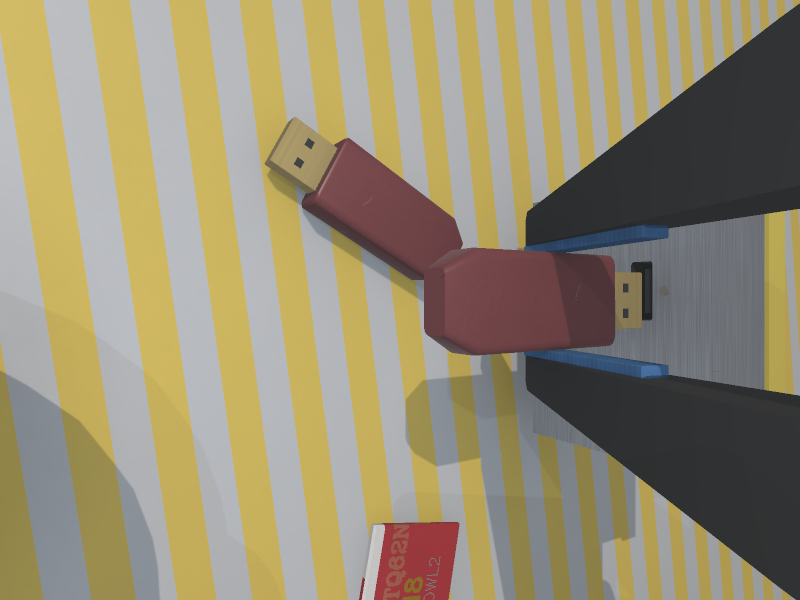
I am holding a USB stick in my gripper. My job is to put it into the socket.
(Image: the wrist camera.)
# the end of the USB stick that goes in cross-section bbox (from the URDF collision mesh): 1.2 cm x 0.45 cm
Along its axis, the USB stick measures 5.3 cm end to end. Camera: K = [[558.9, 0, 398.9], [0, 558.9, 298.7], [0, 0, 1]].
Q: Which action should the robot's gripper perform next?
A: Shift the USB stick 2.1 mm up in the image and 0.9 mm toward the camera. Then slide it straight in.
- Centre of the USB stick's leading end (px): [633, 300]
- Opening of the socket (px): [641, 290]
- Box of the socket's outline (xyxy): [631, 260, 652, 320]
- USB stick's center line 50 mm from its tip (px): [448, 301]
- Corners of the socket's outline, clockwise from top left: [631, 262], [652, 260], [652, 320], [631, 319]
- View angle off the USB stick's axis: 36°
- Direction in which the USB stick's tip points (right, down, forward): [0.85, 0.00, 0.52]
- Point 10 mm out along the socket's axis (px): [611, 290]
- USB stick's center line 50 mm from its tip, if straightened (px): [447, 300]
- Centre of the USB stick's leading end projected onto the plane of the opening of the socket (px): [637, 300]
